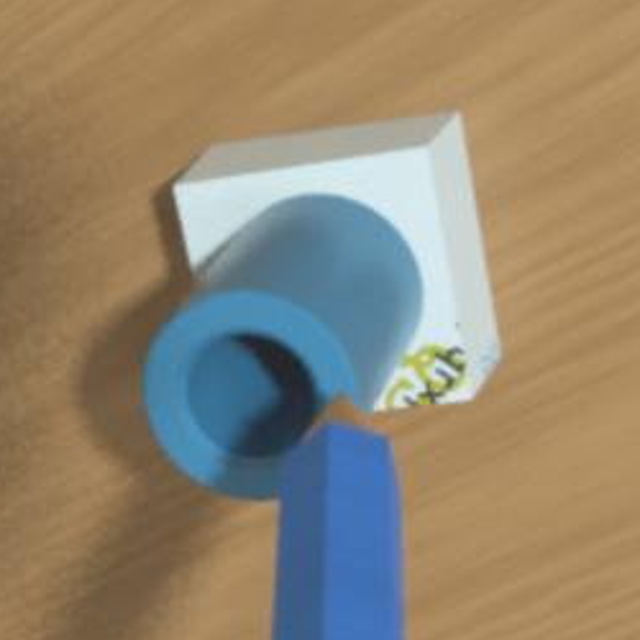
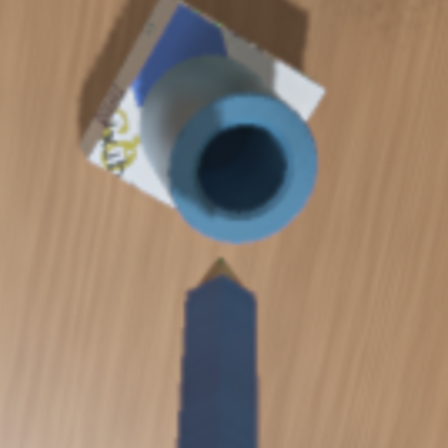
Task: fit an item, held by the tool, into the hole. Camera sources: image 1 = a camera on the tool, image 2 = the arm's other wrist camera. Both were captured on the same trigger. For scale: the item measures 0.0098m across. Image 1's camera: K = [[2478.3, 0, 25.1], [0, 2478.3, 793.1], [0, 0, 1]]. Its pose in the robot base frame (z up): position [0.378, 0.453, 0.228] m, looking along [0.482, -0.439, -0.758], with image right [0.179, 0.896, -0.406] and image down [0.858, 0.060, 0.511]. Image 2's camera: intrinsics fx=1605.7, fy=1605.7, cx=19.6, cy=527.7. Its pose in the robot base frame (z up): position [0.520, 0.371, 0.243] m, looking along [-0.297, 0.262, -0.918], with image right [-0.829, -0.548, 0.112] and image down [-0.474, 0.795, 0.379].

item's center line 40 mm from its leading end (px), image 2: (217, 419)
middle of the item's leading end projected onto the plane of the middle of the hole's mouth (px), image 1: (360, 368)
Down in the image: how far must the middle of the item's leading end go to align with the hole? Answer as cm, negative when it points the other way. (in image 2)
-1.0
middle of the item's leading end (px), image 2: (220, 260)
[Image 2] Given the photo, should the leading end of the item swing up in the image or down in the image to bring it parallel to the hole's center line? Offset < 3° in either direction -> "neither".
down
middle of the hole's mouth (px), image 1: (248, 400)
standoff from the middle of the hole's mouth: 0.7 cm
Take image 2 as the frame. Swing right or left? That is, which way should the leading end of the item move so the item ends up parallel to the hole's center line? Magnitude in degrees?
left, 10.6°
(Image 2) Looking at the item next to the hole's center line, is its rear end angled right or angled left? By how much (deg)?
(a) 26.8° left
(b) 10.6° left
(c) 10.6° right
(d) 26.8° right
b
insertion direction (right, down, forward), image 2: [-0.07, -0.44, 0.89]
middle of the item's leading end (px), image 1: (342, 397)
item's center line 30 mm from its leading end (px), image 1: (340, 574)
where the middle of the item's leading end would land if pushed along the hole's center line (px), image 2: (211, 246)
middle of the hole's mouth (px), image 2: (243, 170)
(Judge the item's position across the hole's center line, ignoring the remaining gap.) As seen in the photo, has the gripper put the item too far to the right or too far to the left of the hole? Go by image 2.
It has put it too far to the left.
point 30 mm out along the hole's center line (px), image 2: (296, 234)
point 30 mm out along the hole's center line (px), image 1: (145, 548)
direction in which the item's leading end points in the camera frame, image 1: [0.11, -0.56, 0.82]
